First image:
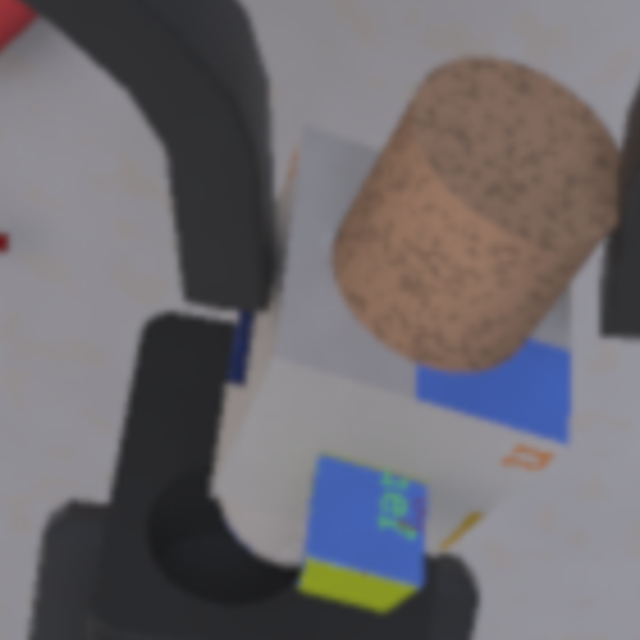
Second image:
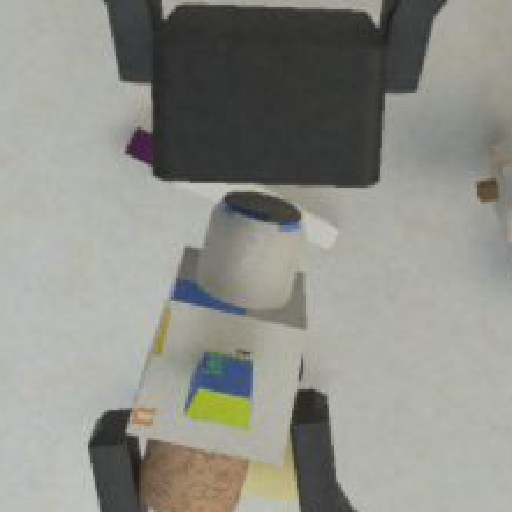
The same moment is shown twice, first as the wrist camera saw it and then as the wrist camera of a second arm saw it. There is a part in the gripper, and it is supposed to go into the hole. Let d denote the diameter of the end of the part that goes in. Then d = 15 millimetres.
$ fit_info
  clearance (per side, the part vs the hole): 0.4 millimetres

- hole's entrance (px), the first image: (230, 533)
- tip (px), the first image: (285, 507)
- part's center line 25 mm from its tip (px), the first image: (386, 355)
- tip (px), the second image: (263, 206)
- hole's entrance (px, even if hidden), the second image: (295, 160)
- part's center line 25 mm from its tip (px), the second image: (225, 350)
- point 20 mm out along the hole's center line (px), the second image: (290, 283)
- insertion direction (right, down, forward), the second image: [0.04, -0.96, -0.27]
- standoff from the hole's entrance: 7.3 mm
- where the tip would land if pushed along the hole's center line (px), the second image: (264, 161)
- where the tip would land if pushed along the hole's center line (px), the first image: (276, 547)
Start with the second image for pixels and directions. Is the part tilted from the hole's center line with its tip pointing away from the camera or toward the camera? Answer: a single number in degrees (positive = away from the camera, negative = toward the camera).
-0.8
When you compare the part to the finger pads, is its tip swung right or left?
right
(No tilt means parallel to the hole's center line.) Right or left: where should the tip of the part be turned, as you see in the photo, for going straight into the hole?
left
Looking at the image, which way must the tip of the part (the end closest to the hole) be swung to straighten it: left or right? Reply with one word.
left
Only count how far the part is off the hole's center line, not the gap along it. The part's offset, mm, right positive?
-4.5 mm
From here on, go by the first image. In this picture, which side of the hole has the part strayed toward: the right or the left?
It has strayed toward the right.
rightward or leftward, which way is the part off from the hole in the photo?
rightward
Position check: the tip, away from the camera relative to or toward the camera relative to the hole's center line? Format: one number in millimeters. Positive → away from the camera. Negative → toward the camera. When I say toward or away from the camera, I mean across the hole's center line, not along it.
-0.6
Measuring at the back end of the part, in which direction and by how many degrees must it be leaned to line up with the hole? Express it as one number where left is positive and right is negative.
+12.2°
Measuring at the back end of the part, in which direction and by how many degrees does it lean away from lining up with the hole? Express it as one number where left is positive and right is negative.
-12.2°
